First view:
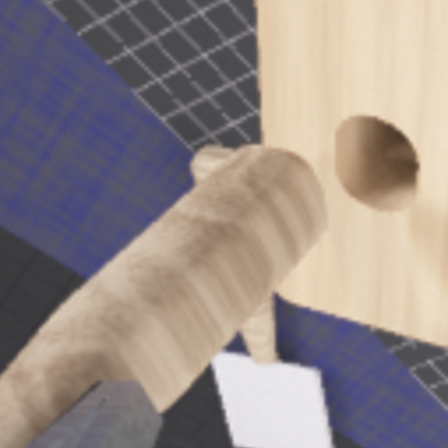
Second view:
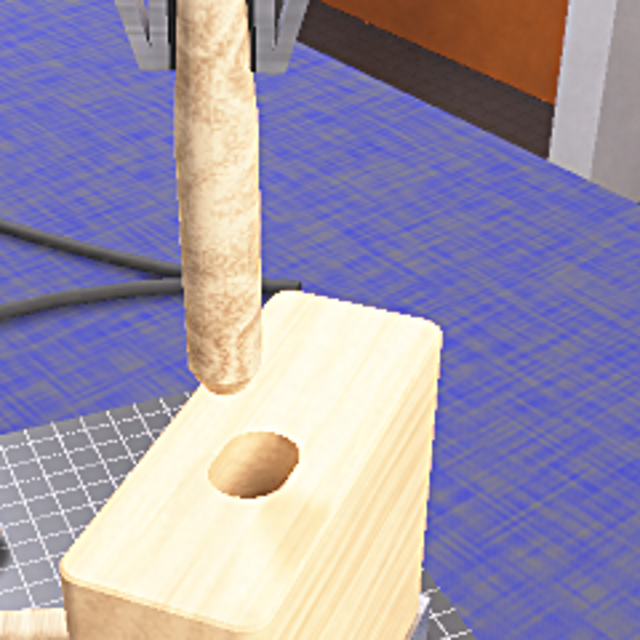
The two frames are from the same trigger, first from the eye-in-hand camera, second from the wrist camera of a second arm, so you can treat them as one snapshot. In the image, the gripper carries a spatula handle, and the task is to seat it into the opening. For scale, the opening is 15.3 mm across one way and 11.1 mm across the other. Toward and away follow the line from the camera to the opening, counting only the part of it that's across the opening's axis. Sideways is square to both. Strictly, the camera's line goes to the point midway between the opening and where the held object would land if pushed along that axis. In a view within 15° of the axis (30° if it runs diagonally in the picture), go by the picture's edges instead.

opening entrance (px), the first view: (376, 165)
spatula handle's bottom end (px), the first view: (295, 179)
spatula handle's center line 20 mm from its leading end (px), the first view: (209, 265)
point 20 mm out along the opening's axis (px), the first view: (306, 239)
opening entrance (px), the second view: (254, 463)
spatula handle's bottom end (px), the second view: (226, 376)
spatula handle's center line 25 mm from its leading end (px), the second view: (219, 213)
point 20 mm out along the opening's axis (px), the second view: (253, 342)
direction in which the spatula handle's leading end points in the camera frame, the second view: [-0.01, 0.76, 0.65]
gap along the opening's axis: 11.7 mm
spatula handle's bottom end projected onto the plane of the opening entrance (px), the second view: (228, 445)
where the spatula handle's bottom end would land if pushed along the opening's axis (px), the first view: (338, 138)
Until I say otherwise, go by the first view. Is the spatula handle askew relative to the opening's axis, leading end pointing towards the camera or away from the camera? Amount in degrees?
1 degree towards
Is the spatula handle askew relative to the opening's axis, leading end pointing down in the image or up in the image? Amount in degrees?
1 degree up
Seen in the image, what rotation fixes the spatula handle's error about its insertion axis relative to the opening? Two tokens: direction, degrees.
clockwise 22
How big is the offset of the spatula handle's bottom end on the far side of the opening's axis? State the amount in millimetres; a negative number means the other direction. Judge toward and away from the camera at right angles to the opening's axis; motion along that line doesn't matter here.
0.6
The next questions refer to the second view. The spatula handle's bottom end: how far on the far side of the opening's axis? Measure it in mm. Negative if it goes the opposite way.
4.2
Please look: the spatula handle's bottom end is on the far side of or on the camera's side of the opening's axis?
far side
